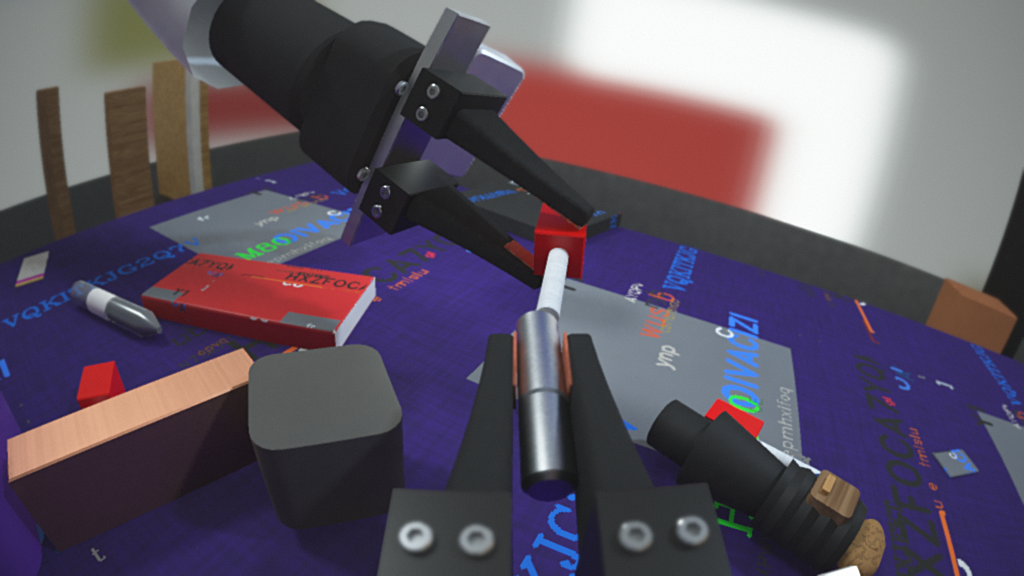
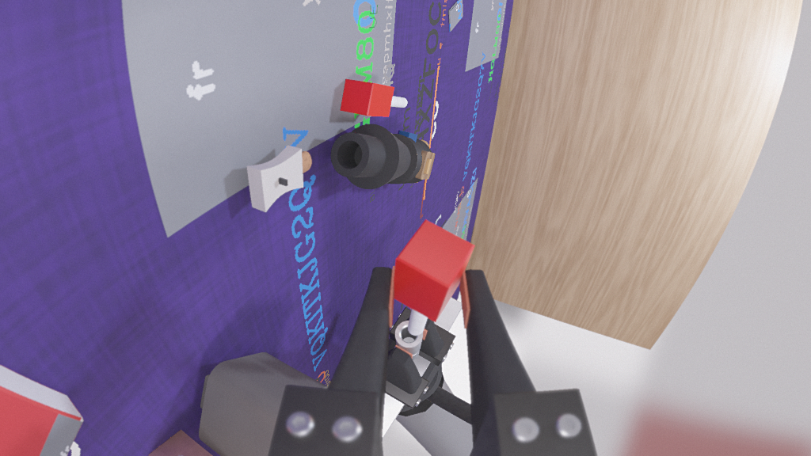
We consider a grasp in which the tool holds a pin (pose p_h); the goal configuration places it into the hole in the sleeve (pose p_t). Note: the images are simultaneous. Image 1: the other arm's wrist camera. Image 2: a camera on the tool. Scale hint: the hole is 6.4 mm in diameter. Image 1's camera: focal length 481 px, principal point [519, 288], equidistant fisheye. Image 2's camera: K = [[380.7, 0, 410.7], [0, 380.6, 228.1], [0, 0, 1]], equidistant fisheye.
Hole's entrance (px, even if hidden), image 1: [536, 327]
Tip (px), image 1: [547, 316]
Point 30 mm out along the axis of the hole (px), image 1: [531, 264]
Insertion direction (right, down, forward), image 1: [0.03, 0.57, -0.82]
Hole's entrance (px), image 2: [409, 334]
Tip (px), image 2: [415, 328]
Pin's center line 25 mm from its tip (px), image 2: [423, 299]
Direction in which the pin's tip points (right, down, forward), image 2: [-0.09, 0.59, 0.80]
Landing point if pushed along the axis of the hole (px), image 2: [415, 329]
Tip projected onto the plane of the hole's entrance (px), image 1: [548, 323]

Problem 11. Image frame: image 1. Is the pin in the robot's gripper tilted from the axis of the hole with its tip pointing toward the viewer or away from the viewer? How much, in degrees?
Toward, 2 deg

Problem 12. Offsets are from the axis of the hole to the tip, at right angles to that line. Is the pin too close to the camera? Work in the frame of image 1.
Yes.

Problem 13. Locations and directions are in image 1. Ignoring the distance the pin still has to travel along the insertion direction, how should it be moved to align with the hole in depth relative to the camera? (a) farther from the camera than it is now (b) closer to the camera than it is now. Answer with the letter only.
a
